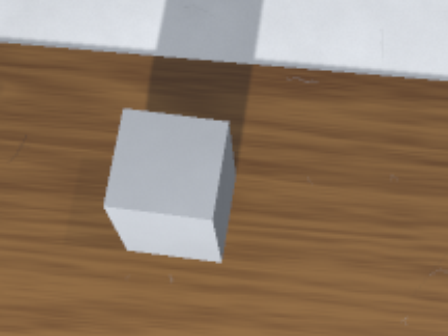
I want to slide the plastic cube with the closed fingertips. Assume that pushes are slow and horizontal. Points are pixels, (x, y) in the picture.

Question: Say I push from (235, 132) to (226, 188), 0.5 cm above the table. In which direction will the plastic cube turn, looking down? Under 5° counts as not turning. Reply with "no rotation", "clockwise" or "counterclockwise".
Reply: clockwise
